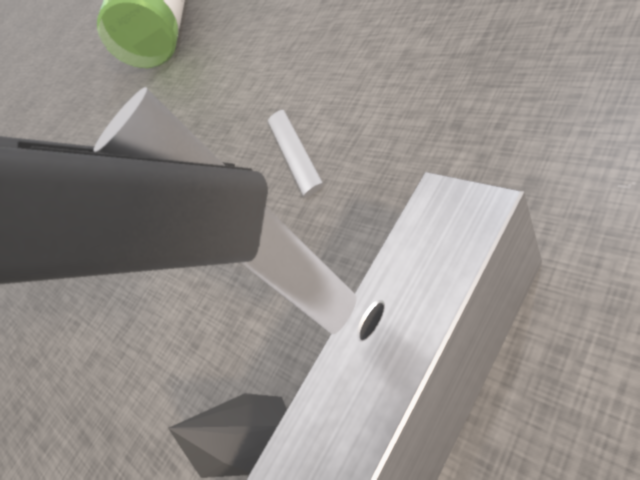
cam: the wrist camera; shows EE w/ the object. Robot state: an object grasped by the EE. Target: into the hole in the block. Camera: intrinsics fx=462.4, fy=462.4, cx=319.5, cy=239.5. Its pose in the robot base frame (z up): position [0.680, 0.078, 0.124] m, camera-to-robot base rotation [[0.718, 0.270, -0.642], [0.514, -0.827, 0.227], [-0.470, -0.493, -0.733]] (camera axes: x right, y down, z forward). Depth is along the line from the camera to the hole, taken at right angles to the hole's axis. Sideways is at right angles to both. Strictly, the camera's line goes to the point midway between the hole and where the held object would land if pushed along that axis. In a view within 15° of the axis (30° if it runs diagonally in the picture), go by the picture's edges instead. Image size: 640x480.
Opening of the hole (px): (370, 320)
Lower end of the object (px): (343, 314)
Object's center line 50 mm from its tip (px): (168, 160)
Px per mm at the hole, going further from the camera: 3.9
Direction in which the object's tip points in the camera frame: [0.47, 0.50, 0.73]
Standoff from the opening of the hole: 10.8 mm
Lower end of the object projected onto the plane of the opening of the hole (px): (364, 332)
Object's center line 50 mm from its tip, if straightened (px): (168, 161)
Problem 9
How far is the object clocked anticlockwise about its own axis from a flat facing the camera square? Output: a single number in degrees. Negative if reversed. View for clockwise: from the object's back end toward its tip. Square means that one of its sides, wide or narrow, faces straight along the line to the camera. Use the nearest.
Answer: 12
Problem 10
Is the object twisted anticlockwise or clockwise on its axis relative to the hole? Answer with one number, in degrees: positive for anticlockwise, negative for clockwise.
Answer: 0
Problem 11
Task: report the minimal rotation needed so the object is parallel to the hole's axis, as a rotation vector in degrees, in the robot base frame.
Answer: [0, 0, 0]
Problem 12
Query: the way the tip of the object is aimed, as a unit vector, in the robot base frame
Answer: [0.00, 0.00, -1.00]
